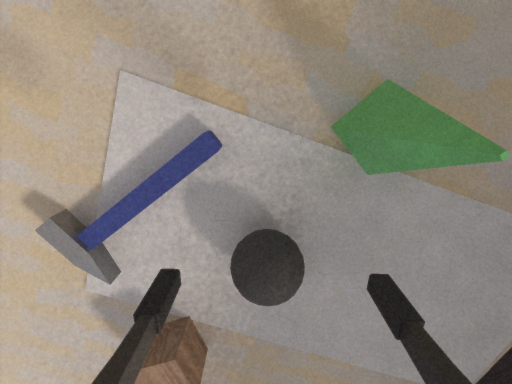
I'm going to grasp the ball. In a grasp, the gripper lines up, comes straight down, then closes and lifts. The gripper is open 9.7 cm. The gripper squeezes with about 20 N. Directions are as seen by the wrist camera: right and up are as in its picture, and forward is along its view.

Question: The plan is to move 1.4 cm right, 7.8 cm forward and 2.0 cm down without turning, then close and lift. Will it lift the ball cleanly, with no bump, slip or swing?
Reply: Yes.

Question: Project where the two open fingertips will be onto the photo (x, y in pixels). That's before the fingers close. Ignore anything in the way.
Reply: [226, 269] and [343, 272]
